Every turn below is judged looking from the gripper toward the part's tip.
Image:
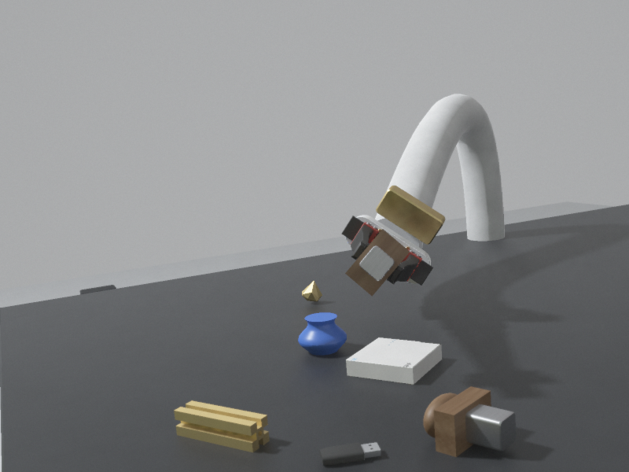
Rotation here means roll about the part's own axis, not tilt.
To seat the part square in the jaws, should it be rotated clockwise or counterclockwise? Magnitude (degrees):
clockwise, 7°
